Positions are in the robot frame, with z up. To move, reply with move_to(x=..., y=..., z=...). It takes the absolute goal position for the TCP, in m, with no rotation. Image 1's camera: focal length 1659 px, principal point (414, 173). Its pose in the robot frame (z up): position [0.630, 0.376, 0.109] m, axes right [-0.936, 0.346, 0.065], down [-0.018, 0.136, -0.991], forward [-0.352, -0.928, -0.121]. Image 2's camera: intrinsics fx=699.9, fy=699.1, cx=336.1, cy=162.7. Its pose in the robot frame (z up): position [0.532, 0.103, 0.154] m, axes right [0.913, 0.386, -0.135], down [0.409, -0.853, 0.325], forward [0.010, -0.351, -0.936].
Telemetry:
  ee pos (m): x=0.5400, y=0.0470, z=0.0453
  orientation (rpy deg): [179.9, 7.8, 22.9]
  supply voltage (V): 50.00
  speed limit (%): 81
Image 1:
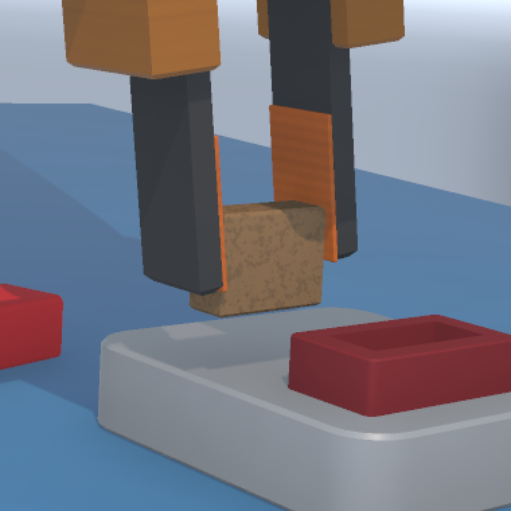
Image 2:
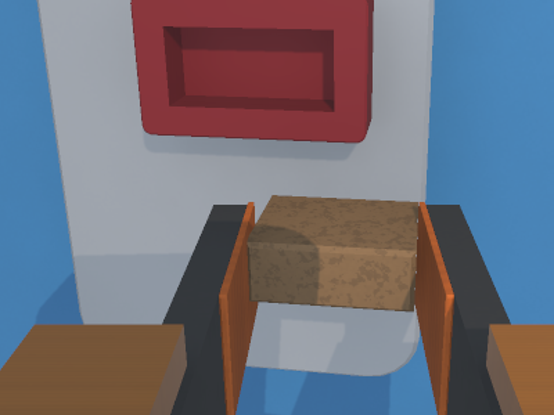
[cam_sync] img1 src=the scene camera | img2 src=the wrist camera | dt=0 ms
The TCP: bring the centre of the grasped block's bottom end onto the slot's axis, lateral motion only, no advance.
move_to(x=0.5132, y=0.0657, z=0.0453)

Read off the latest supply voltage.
50.00 V

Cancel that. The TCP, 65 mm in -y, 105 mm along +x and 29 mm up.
move_to(x=0.6450, y=-0.0180, z=0.0743)
